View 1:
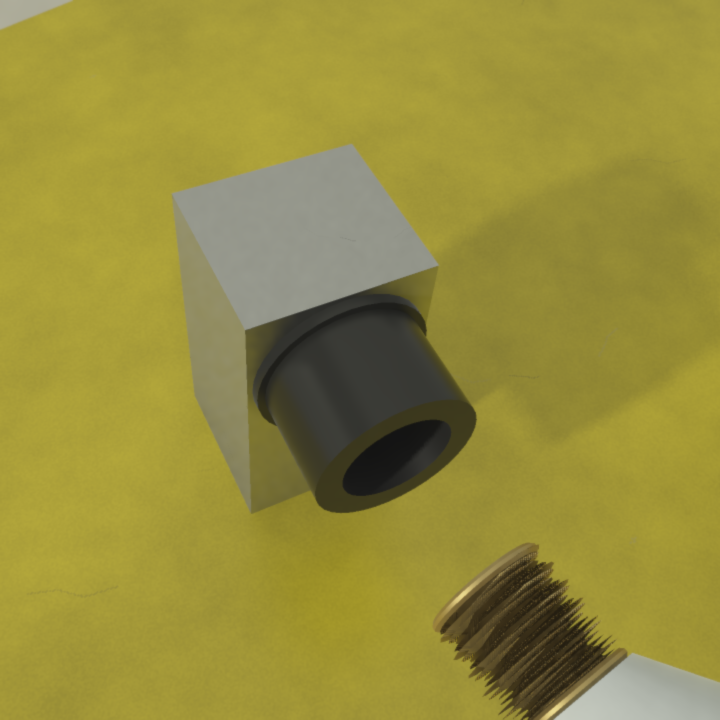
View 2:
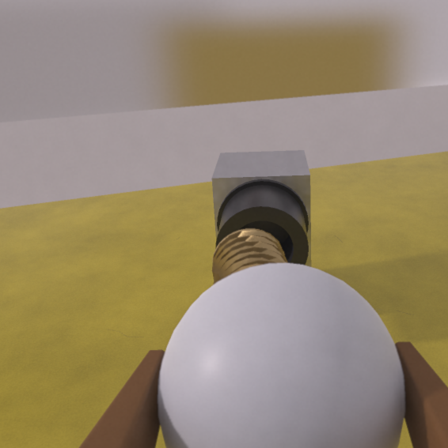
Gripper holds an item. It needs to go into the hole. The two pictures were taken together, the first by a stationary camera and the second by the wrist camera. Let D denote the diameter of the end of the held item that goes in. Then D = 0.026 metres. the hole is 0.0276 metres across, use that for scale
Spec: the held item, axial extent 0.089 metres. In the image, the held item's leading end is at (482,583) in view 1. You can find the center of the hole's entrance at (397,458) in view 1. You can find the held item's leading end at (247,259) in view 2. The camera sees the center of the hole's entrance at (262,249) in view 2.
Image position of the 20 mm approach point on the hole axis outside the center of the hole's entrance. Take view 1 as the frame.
(441,533)
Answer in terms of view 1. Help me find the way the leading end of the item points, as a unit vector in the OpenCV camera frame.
[-0.59, -0.70, 0.39]
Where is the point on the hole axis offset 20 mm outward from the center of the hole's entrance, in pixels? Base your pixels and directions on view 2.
(261,272)
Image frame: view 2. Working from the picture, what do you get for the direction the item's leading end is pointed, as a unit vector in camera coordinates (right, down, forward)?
[-0.19, -0.33, 0.92]
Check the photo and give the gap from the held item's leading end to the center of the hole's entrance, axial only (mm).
37.9
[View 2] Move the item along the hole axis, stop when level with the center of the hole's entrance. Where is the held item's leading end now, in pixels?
(251,216)
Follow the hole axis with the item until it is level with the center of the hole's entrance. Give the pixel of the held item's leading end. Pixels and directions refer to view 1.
(388,427)
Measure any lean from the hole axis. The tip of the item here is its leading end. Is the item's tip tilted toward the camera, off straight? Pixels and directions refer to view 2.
Yes.
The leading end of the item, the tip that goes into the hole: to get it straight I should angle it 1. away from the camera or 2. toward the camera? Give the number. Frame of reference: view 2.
1
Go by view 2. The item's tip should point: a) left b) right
b
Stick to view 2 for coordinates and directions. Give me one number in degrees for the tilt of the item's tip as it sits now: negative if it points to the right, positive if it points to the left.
+10°
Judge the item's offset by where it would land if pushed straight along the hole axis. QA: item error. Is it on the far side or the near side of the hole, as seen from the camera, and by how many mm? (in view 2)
Near side, 15.3 mm
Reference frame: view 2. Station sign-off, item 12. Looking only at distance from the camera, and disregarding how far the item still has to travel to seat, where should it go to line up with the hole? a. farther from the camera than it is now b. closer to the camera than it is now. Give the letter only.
a
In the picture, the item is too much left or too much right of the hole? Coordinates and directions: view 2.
Too much left
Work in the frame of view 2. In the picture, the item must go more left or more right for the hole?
More right
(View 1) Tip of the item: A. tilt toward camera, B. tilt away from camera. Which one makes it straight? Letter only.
B
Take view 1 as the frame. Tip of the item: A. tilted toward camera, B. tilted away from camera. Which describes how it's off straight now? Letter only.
A
